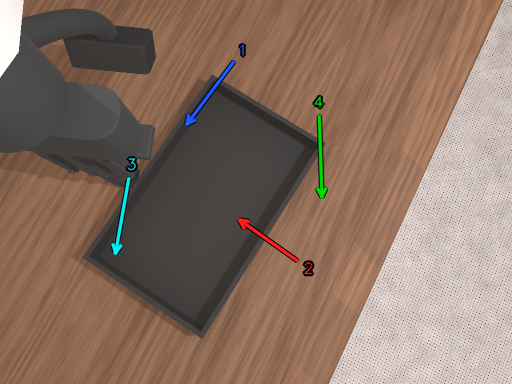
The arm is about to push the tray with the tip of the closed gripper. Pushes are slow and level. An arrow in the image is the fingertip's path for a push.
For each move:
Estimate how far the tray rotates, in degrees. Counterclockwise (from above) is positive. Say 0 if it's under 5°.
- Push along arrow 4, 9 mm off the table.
-22
